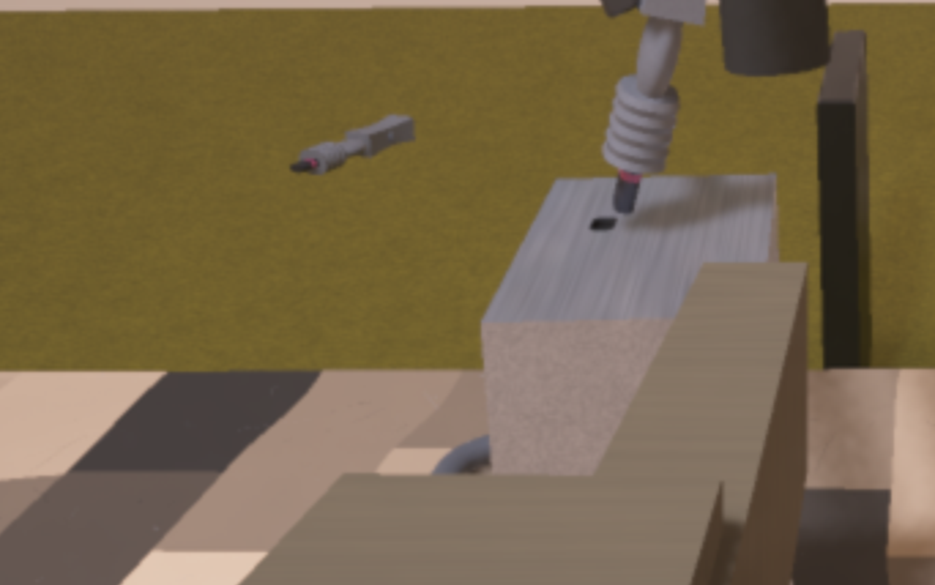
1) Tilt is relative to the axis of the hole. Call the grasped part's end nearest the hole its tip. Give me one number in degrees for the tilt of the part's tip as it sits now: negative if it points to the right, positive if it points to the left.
+15°

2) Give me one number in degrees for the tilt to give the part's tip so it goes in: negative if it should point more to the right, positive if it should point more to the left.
-15°

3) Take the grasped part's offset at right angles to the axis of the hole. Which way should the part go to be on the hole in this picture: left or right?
left

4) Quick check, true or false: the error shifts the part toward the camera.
True

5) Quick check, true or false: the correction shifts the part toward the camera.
False

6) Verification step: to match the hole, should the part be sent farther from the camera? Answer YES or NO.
YES

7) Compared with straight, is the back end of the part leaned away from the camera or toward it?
Toward the camera
